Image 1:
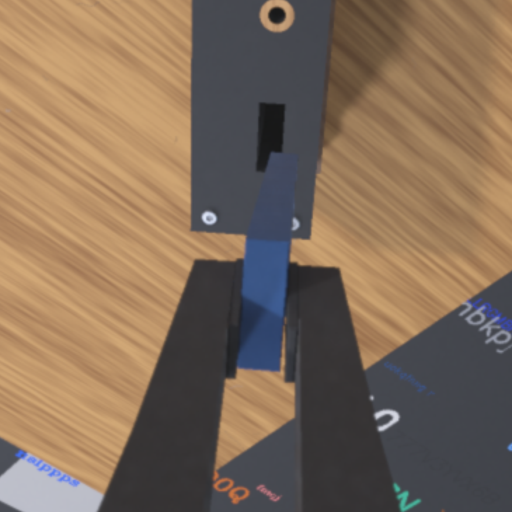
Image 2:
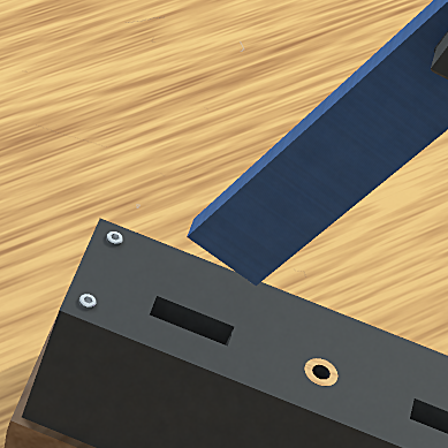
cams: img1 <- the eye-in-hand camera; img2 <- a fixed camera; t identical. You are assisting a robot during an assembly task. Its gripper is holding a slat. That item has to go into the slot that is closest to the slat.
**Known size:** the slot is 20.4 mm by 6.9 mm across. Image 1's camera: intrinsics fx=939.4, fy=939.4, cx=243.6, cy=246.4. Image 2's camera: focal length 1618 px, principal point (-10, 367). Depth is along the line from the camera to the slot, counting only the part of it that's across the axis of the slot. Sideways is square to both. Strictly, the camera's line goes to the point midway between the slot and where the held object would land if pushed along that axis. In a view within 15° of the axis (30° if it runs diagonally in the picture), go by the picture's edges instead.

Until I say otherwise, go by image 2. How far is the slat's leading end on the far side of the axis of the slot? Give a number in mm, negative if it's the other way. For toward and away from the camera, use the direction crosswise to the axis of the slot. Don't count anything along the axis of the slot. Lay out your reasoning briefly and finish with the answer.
Image 2: leading end at (224, 252), slot at (192, 320)
Image 1: leading end at (281, 194), slot at (270, 138)
Let g be the gap along the axis, d the offset away from image 2's camera, and s the offset to the right in image 2
s ≈ 0.3 mm
In image 2 it looks 17.1 mm out along the axis: 0.68 g + 0.73 d = 17.1
In image 1 it looks 4.5 mm across the axis (right is positive): -1.0 d - 0.02 s = 4.5
Solving: g = 30.0 mm, d = -4.5 mm
Answer: -4.5
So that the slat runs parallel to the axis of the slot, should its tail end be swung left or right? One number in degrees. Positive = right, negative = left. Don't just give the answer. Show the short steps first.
Leading end at (224, 252)
50 mm back along its center line: (367, 129)
If it were straight, that would be at (298, 91)
The difference has a component of 78.9 px right
At about 4.94 px/mm, that's 78.9 / 4.94 = 16.0 mm
Its tail end leans asin(16.0 / 50) = 19° that way, so its leading end points left
Answer: -19
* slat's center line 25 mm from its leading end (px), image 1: (278, 215)
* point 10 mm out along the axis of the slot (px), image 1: (268, 155)
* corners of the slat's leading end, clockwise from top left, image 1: (271, 152), (298, 154), (292, 236), (265, 234)
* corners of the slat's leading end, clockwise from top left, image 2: (193, 219), (261, 267), (255, 286), (186, 237)
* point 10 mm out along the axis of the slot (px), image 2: (203, 294)
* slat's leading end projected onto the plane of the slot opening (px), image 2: (187, 333)
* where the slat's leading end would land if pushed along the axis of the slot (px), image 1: (287, 139)
